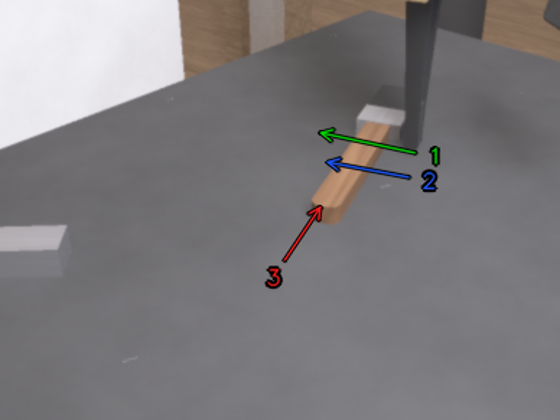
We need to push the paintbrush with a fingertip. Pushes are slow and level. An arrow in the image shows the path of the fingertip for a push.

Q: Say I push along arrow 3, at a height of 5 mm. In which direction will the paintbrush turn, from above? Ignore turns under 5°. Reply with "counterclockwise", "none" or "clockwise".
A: none
